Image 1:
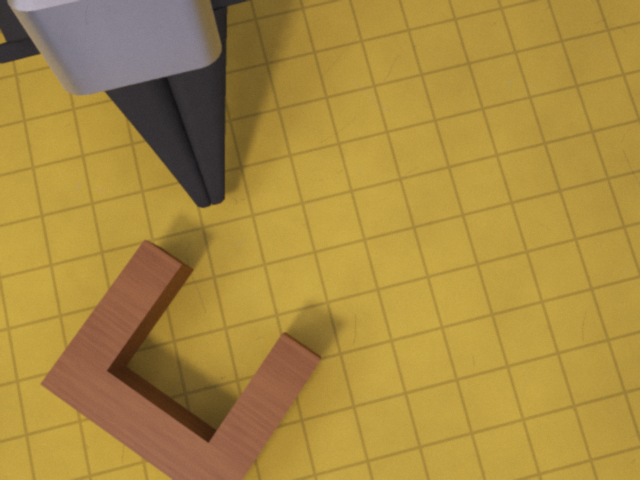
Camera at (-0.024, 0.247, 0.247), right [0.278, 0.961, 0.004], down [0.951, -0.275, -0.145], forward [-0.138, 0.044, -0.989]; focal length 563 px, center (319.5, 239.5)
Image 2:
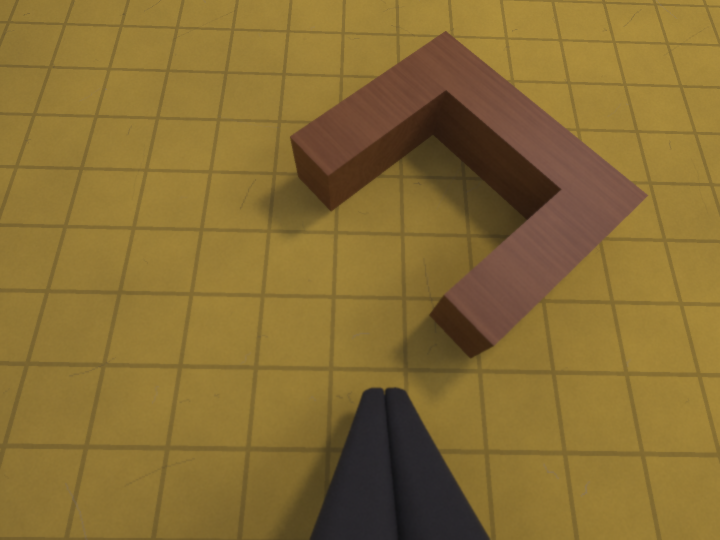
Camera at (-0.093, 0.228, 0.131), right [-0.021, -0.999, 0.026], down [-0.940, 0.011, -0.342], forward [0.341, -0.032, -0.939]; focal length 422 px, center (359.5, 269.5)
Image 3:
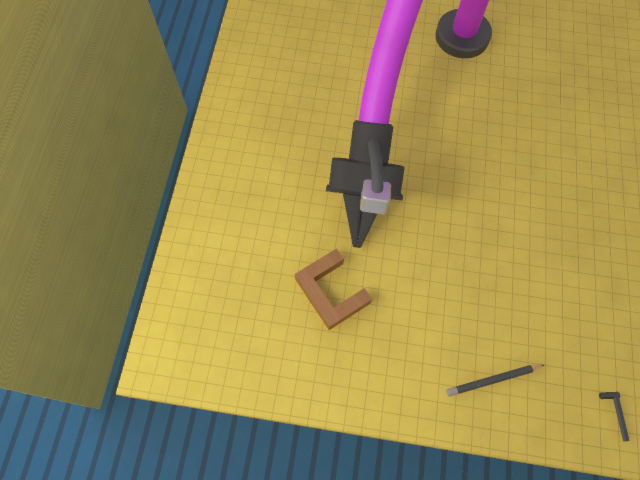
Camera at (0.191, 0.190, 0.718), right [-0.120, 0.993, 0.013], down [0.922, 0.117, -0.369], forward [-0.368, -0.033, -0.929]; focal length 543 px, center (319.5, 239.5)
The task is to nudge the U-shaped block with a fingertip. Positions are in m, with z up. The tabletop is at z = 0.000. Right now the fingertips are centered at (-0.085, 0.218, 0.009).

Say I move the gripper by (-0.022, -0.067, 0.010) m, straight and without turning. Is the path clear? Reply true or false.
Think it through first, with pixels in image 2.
Path of the gripper's tip: (384, 393) to (664, 478)
Height above the table: 0.009 m to 0.019 m
Nothing is in the way.
Answer: true

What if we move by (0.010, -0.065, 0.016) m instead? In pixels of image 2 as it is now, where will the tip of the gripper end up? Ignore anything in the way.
(640, 344)

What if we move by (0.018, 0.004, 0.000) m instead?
(368, 330)

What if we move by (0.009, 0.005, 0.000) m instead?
(366, 361)
